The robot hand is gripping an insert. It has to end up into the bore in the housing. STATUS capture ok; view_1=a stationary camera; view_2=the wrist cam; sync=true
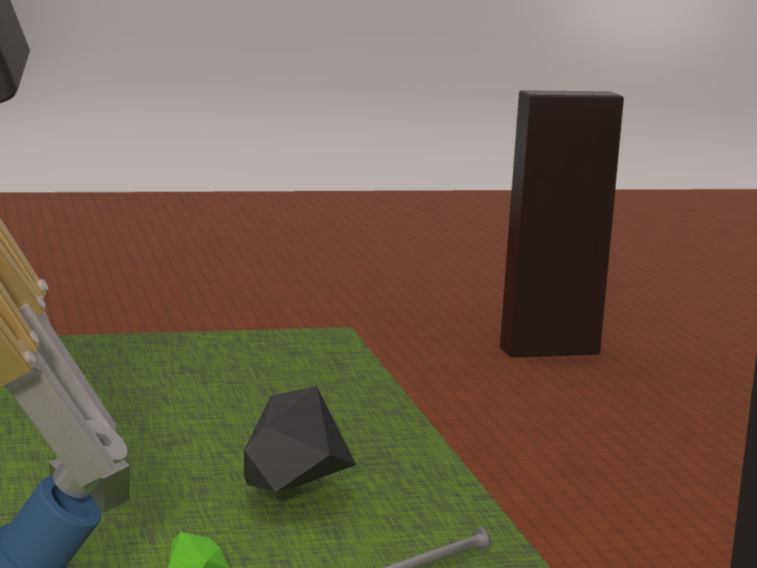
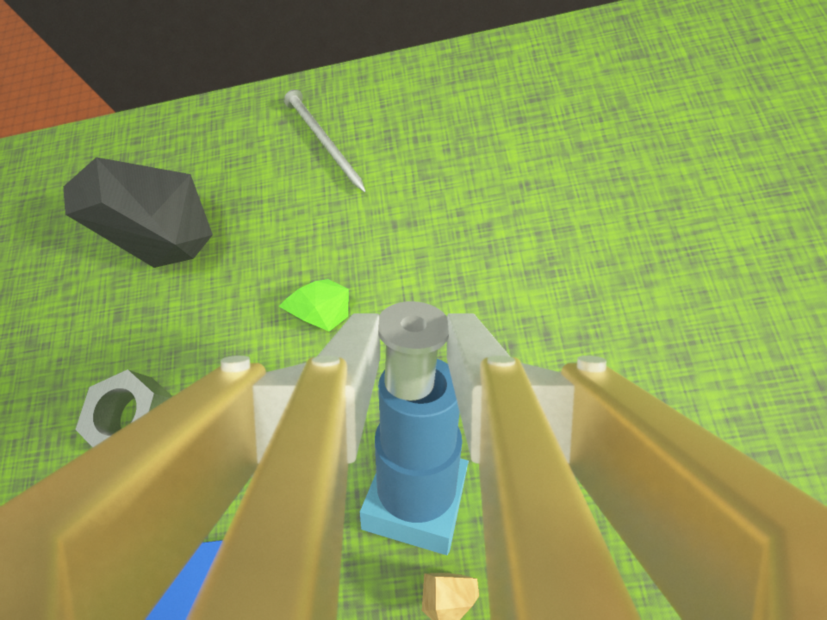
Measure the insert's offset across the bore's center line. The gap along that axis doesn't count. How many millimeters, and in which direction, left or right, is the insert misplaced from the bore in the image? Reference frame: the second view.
3.4 mm, left
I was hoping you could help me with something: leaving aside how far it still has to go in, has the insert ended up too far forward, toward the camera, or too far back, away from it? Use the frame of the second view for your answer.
forward
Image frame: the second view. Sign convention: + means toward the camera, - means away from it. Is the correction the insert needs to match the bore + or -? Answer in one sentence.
The correction is -.
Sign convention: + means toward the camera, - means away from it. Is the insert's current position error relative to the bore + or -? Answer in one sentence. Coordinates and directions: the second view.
The error is +.
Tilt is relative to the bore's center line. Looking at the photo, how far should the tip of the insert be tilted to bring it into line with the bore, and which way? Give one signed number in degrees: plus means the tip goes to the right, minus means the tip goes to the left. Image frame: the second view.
2°
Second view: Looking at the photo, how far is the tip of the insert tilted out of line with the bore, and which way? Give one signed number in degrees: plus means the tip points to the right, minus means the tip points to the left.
-2°
